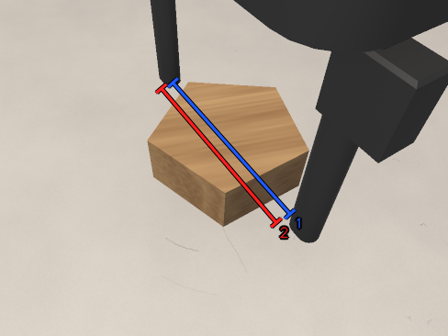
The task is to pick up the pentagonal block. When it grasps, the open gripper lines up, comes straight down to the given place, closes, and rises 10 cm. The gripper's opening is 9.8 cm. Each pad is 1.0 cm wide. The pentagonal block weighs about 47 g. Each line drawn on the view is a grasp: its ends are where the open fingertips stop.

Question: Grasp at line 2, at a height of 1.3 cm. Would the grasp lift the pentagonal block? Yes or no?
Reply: Yes
